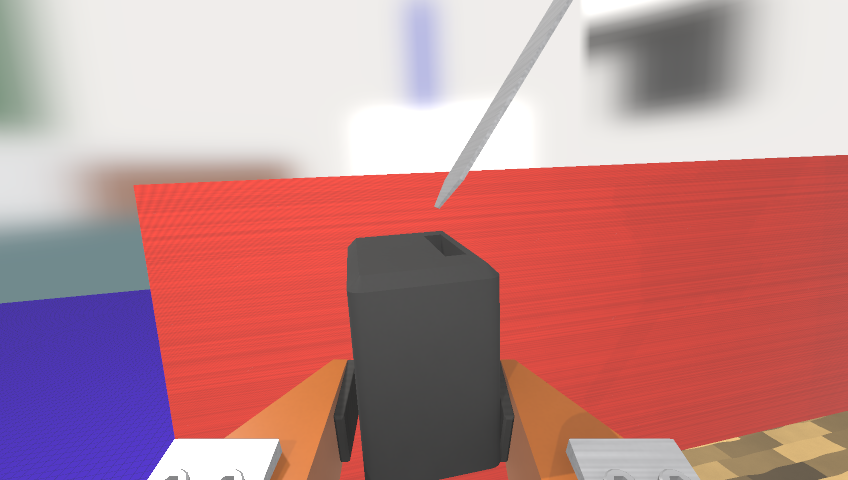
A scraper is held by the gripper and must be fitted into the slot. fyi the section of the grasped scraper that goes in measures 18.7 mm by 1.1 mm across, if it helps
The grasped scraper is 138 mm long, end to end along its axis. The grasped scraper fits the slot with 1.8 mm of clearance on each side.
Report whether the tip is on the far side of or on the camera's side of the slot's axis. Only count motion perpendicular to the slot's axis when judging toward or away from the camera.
far side

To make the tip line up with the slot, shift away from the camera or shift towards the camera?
towards

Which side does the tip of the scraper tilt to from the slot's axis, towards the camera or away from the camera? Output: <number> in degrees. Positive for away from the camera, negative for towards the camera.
-10

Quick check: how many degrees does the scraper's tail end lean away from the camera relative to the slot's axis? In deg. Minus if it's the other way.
10

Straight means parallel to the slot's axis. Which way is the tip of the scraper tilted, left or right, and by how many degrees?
Left, 34 degrees

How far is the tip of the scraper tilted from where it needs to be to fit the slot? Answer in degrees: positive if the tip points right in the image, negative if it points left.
-34°

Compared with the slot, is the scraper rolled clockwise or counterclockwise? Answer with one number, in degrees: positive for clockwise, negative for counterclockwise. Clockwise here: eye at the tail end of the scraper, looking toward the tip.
5

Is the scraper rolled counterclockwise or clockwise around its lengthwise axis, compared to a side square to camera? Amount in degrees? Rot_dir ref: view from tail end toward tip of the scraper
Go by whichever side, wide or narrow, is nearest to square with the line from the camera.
9° counterclockwise
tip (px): [436, 207]
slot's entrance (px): [442, 244]
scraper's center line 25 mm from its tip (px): [488, 121]
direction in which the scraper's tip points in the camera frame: [-0.52, 0.85, 0.06]
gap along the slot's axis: 7.6 mm
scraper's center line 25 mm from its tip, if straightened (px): [432, 103]
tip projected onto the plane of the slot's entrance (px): [437, 237]
